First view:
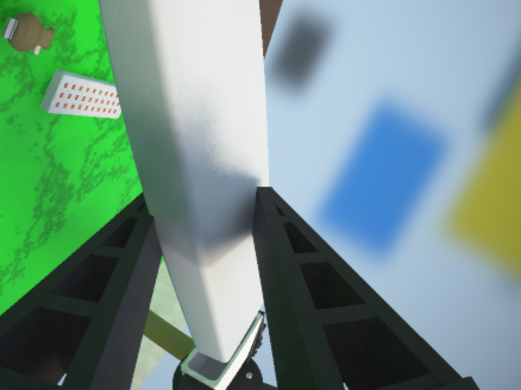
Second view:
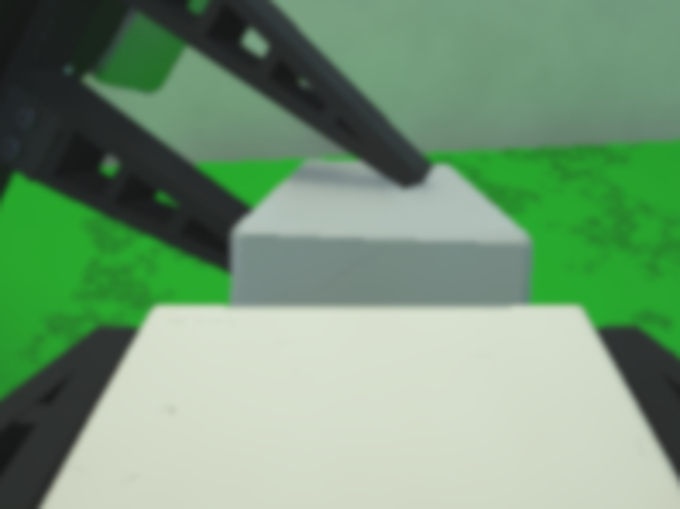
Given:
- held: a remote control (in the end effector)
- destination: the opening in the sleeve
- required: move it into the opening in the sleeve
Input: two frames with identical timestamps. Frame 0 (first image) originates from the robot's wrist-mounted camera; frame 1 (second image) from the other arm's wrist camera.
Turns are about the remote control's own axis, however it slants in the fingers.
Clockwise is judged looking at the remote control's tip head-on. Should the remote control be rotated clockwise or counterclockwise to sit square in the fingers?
Clockwise
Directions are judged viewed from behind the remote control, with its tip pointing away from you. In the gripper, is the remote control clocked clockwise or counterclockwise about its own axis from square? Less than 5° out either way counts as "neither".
Clockwise
